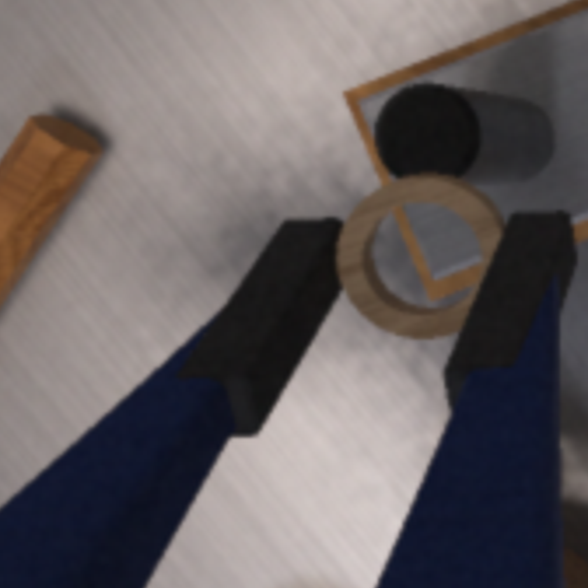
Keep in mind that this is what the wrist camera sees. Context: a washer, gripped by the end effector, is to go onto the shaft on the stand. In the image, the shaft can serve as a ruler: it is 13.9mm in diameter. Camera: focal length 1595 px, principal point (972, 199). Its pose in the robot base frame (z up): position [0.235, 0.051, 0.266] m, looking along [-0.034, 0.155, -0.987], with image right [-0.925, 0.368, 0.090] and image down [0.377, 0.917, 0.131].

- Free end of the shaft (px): (425, 135)
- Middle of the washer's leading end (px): (431, 252)
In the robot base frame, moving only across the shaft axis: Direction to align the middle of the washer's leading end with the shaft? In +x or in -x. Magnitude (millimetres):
-x, 4 mm
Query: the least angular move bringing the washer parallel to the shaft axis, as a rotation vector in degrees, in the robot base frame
[7, 3, 0]
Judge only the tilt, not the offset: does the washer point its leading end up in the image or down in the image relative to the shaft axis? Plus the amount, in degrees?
Up, 5.7°
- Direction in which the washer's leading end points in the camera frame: [-0.14, -0.12, 0.98]
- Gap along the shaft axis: 4 mm
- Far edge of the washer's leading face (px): (348, 258)
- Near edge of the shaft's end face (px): (469, 132)
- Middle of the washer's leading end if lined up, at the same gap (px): (416, 135)
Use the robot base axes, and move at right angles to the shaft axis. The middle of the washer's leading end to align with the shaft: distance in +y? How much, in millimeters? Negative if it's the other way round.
-14
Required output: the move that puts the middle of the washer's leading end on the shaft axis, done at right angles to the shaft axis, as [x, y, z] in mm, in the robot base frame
[-4.0, -14.5, -1.7]
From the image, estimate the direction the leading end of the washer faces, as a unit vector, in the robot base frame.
[0.05, -0.01, -1.00]
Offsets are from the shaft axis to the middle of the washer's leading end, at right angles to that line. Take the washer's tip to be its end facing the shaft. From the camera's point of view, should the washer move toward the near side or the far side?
Toward the far side.
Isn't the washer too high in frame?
No
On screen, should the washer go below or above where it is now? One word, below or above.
above
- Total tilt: 7.6°
